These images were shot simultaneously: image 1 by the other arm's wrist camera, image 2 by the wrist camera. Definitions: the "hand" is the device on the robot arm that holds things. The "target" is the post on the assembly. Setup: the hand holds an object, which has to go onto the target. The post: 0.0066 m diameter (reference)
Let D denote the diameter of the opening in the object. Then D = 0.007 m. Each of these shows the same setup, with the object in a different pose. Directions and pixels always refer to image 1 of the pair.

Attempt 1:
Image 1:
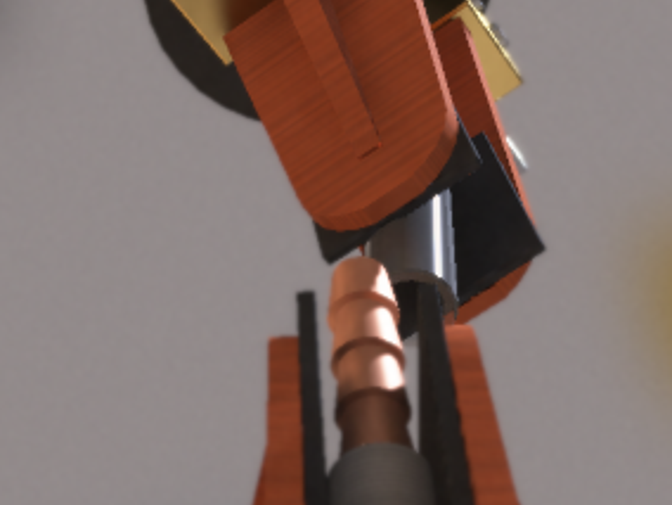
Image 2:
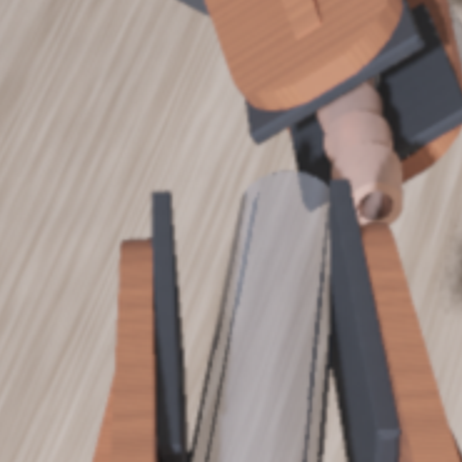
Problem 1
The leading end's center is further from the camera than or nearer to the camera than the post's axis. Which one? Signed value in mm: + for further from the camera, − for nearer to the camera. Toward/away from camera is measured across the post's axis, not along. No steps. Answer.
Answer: +6.5

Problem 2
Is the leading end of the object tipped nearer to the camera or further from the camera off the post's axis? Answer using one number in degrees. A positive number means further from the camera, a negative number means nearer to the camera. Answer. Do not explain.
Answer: -9

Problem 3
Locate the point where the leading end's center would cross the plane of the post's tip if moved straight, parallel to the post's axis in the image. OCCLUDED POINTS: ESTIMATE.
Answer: x=412, y=322

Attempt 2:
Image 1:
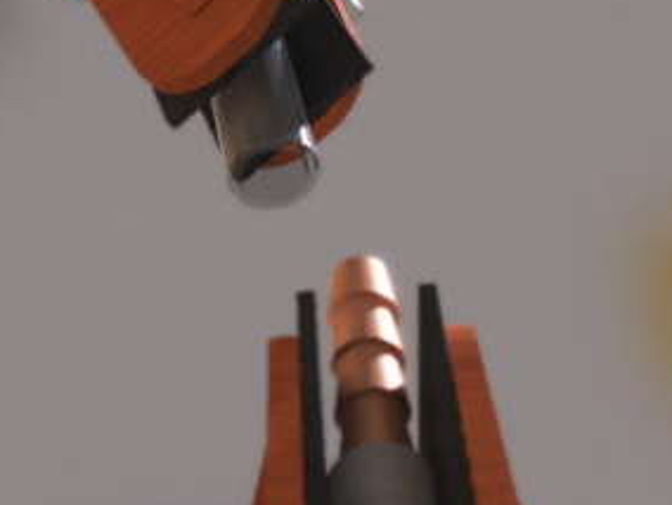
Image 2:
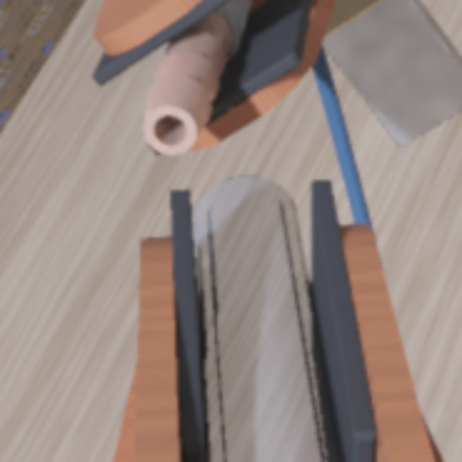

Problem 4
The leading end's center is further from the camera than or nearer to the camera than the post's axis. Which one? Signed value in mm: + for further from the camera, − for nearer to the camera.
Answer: -4.8

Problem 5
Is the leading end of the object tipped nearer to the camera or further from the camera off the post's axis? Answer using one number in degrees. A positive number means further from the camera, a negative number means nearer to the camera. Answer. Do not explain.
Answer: +6

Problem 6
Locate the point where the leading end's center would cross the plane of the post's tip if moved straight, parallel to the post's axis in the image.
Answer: x=275, y=242

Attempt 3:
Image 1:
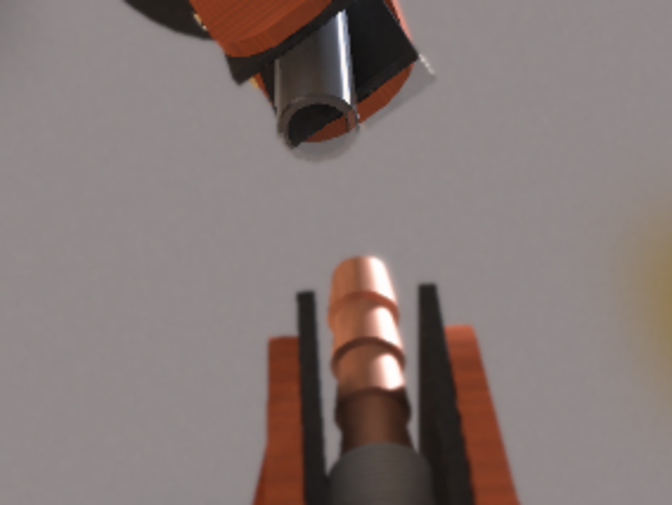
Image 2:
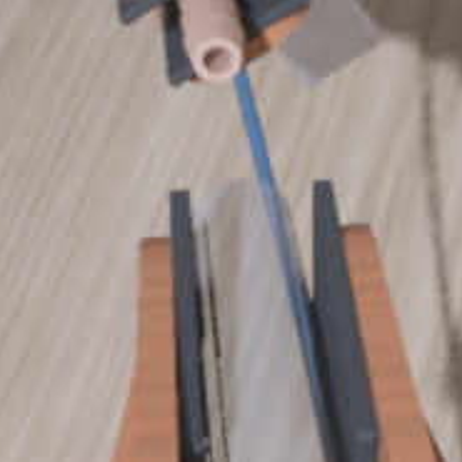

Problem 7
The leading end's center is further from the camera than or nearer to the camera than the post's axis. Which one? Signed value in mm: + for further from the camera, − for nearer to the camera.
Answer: +1.7

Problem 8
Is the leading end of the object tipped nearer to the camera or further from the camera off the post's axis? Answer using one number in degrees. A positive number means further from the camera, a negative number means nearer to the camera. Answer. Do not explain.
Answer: -1

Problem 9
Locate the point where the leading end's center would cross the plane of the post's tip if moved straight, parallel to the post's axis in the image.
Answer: x=329, y=293

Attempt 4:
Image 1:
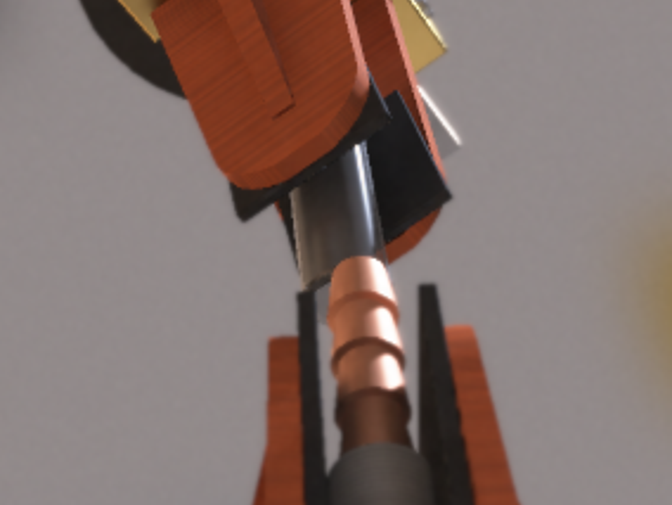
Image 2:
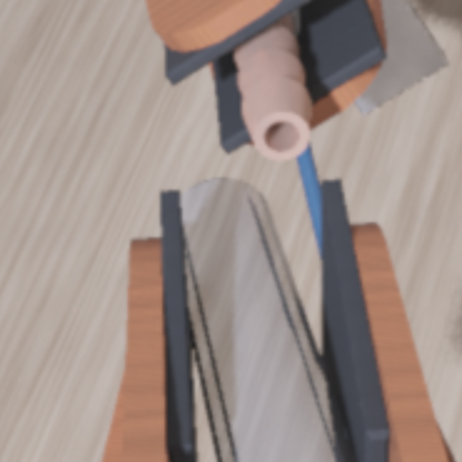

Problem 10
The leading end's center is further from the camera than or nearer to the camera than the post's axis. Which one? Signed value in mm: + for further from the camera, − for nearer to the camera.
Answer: +7.8

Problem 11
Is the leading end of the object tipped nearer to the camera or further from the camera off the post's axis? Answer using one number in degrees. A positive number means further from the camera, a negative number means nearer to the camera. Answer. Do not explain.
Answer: +5

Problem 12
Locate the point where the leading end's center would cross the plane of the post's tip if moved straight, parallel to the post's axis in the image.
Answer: x=351, y=339

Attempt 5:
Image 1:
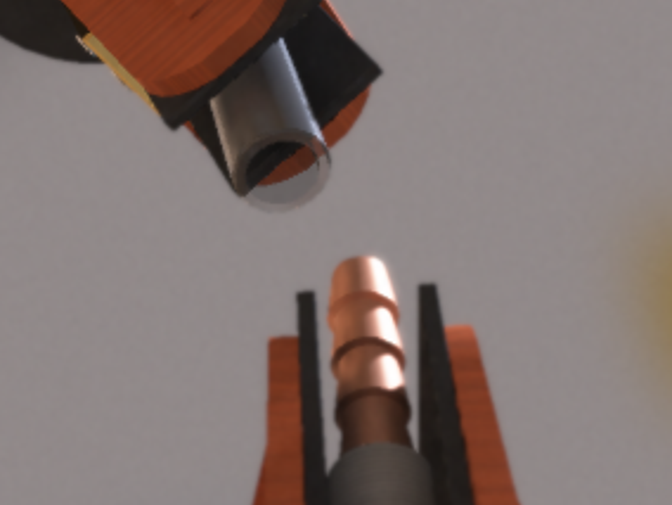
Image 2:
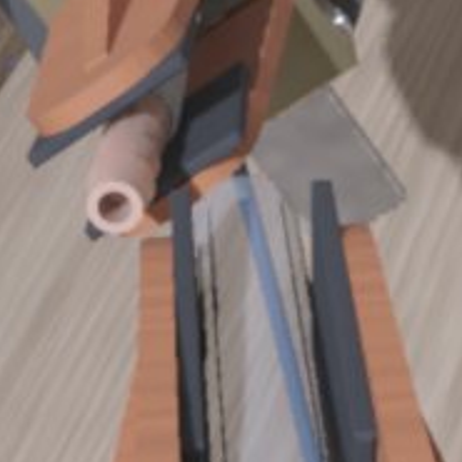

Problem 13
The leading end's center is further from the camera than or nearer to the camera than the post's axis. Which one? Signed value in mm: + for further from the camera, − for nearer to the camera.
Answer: -10.3

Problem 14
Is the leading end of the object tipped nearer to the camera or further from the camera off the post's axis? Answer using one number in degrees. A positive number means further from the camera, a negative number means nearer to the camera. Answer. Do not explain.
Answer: -1

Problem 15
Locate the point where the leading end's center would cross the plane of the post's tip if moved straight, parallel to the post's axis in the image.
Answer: x=283, y=194
